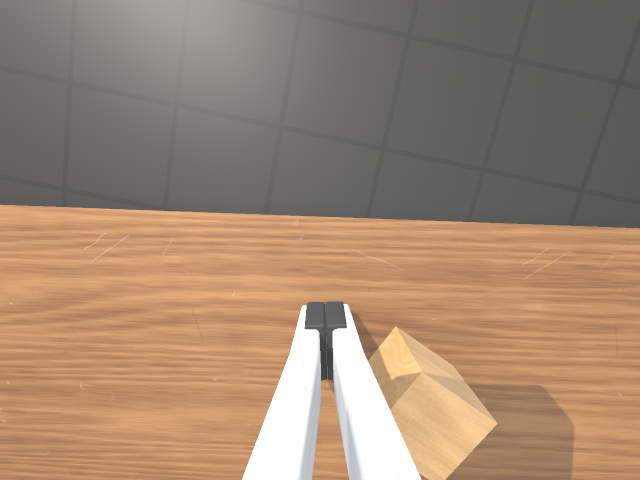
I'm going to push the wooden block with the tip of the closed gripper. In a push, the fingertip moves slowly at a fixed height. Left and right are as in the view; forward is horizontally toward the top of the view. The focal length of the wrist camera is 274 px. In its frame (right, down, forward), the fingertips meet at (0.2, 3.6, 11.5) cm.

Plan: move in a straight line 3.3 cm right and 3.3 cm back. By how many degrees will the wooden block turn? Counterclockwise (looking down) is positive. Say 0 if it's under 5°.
39

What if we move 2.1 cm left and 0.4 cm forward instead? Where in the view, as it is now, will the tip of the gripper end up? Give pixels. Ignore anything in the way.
(276, 318)
